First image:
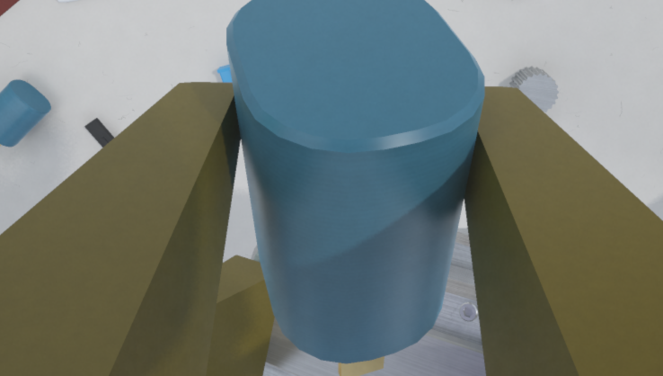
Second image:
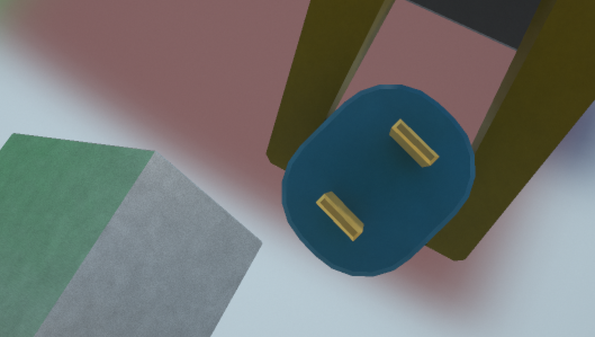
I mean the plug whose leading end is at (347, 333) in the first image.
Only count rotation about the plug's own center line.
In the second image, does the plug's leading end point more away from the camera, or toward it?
toward
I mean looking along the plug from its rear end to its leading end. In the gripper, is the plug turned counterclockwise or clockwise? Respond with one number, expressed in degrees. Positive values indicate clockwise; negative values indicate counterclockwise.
-18
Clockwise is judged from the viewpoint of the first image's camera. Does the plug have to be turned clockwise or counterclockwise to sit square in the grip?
clockwise
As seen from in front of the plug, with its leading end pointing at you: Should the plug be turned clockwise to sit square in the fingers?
no
